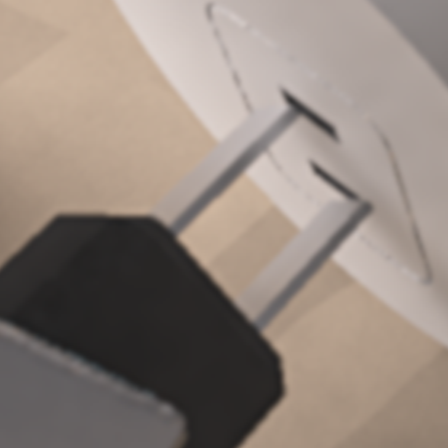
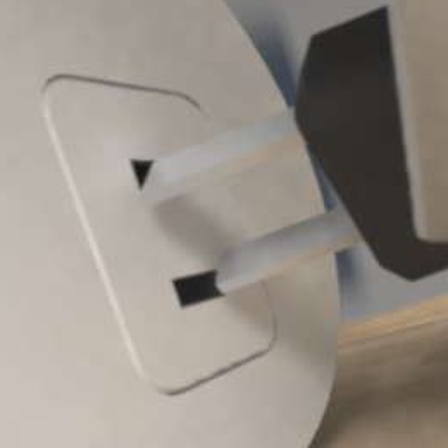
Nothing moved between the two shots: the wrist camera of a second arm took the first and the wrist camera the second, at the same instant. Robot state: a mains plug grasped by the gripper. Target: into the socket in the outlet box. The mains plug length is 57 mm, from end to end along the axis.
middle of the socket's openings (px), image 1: x=323, y=151
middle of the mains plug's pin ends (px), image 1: x=318, y=156
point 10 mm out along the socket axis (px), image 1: x=248, y=216
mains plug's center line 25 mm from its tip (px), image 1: x=141, y=337
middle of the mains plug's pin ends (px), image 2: x=186, y=231
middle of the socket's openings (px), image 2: x=180, y=232
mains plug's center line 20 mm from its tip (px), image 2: x=355, y=166
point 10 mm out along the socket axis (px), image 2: x=259, y=207
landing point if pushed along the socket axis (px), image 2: x=180, y=232
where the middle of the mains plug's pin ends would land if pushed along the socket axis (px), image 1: x=323, y=151

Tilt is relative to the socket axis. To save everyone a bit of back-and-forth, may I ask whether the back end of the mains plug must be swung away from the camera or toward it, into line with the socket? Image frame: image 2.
Toward

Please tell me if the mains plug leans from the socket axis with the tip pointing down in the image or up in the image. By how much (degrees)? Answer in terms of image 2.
down, 3.6 degrees

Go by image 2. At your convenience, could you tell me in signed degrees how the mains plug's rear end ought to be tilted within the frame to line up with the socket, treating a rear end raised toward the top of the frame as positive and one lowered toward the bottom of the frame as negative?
-3.6°

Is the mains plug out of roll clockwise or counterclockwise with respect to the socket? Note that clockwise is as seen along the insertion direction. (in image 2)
counterclockwise

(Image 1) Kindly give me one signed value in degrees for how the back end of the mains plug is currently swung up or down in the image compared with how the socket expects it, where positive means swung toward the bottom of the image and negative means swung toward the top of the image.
+4.6°

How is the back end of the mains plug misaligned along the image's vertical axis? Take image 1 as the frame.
Tilted down
